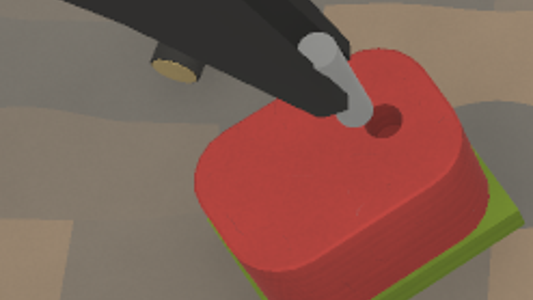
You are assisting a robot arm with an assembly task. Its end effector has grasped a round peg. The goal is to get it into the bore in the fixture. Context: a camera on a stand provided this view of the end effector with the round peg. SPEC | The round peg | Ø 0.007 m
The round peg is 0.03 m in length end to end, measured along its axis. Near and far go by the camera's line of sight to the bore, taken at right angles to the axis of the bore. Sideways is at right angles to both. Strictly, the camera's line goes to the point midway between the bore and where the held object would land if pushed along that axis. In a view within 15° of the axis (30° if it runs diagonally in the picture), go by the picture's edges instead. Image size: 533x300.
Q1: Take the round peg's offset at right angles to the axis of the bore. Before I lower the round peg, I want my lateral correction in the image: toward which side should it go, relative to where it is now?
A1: The right.
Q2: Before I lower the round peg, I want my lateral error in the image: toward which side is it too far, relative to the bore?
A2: The left.
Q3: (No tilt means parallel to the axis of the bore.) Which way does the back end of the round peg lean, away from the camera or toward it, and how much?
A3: Toward the camera, 5 degrees.
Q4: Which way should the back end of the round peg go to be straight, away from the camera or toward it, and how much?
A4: Away from the camera, 5 degrees.
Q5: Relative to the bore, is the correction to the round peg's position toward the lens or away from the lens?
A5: Away from the lens
